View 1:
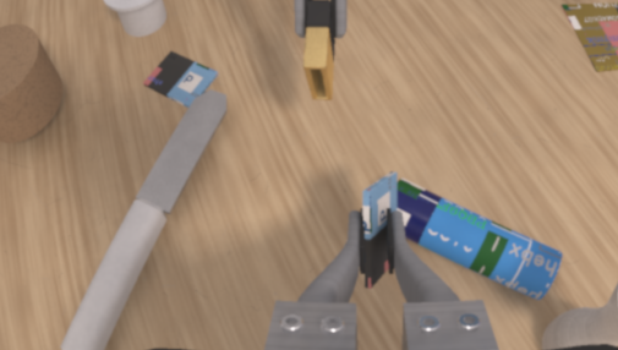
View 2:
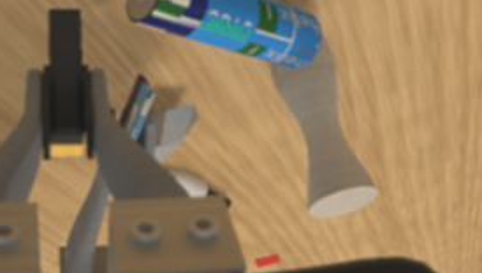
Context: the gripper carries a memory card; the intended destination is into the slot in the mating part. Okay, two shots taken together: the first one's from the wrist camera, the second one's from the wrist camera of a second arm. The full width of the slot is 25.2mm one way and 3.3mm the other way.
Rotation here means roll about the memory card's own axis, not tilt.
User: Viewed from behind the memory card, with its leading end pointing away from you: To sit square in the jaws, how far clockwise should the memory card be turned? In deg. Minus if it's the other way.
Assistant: 22
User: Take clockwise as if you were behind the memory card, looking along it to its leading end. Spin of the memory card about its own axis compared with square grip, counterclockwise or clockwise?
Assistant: Counterclockwise
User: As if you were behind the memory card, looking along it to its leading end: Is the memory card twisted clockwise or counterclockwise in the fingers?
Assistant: Counterclockwise
